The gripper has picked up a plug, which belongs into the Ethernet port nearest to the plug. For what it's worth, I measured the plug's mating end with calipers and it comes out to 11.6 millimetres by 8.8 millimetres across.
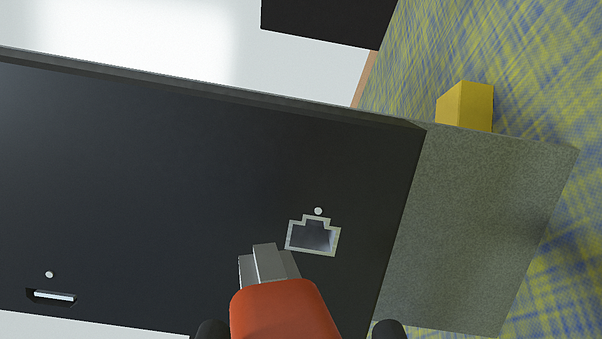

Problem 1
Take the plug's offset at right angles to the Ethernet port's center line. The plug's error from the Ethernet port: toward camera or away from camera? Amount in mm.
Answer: Toward camera, 0.9 mm.

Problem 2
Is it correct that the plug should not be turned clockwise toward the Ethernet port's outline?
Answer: No

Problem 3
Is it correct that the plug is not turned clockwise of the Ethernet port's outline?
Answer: Yes

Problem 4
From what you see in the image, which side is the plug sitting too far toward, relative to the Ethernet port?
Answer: The left

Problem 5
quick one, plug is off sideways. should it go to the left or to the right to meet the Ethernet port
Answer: to the right

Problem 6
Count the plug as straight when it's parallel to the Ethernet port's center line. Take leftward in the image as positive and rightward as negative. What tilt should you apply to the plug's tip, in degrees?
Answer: -13°

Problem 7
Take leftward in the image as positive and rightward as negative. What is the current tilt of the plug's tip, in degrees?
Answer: 13°

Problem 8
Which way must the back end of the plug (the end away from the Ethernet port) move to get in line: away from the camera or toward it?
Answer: Away from the camera
